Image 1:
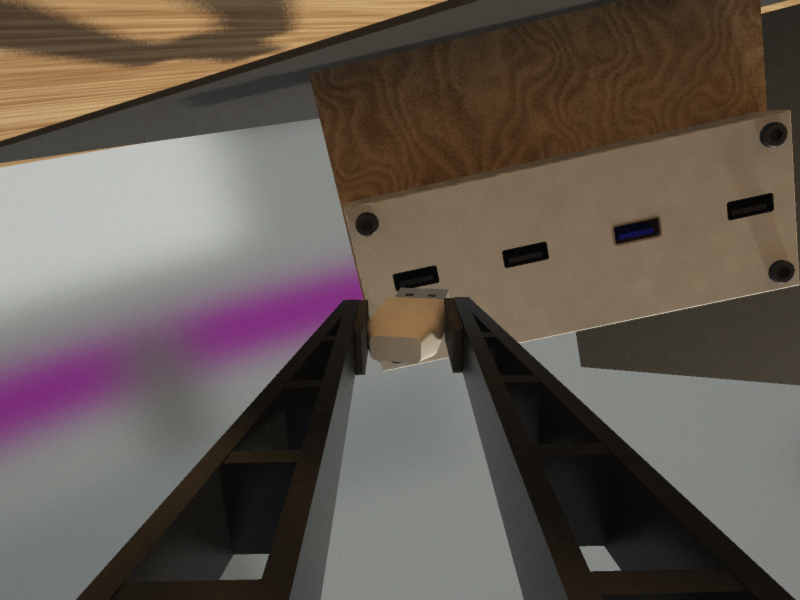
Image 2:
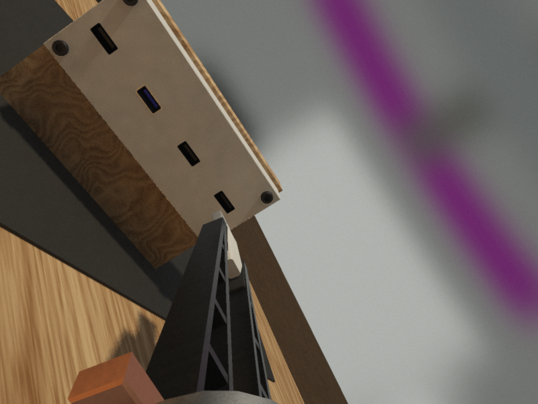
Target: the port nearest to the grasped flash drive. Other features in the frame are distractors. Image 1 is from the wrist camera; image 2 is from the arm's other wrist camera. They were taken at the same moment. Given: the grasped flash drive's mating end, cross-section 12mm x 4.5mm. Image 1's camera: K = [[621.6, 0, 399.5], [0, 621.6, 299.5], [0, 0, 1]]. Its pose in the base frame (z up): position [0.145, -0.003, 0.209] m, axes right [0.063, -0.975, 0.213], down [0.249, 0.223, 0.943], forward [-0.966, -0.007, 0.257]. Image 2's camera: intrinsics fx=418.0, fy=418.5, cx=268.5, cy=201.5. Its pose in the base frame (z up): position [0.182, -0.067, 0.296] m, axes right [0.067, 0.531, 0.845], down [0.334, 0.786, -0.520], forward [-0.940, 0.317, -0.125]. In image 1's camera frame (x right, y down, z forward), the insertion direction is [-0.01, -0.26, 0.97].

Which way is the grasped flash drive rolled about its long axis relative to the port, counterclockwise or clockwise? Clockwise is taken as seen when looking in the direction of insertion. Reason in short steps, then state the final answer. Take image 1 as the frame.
Across its tip, its midline runs from [400, 296] to [449, 297]
Matched to the port, that would run from [401, 300] to [448, 293]
So it's rolled about 11° clockwise
Answer: Clockwise
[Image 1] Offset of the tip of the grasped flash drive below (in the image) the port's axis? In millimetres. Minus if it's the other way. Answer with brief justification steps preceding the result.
Tip at [424, 297], port at [416, 278]
Gap along the axis ≈ 25.2 mm
Pushed straight in, it lands at [420, 274]
Its miss has a component of 4.3 px toward the top of the picture
Scale that way ≈ 3.45 px/mm
Offset = 4.3 / 3.45 = 1.2 mm
Answer: -1.2
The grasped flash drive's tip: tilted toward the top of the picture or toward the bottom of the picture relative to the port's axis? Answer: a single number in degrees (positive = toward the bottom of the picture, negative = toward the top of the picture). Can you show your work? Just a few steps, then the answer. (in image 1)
Tip at [424, 297]
30 mm back along its center line: [399, 342]
If it were straight, that would be at [431, 336]
The difference has a component of 7.3 px toward the bottom of the picture
At about 4.8 px/mm, that's 7.3 / 4.8 = 1.5 mm
Its back end leans asin(1.5 / 30) = 3° that way, so its tip points toward the top of the picture
Answer: -3
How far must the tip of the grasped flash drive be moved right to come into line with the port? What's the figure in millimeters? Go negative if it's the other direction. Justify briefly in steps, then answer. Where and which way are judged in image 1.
Tip at [424, 297], port at [416, 278]
Gap along the axis ≈ 25.2 mm
Pushed straight in, it lands at [420, 274]
Its miss has a component of 4.6 px right
Scale that way ≈ 3.53 px/mm
Offset = 4.6 / 3.53 = 1.3 mm
Answer: -1.3
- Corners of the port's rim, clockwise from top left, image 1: [392, 274], [436, 264], [439, 282], [396, 291]
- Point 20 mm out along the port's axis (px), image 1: [418, 296]
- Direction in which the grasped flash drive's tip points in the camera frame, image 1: [0.21, -0.30, 0.93]
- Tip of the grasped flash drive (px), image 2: [220, 221]
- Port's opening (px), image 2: [224, 202]
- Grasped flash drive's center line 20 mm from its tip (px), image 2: [226, 247]
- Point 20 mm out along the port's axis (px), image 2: [224, 217]
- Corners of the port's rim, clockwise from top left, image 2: [213, 195], [221, 190], [235, 208], [227, 214]
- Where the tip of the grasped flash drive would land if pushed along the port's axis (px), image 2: [221, 200]
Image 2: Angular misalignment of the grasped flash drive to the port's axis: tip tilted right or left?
Left
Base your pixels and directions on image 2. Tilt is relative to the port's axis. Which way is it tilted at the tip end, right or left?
left
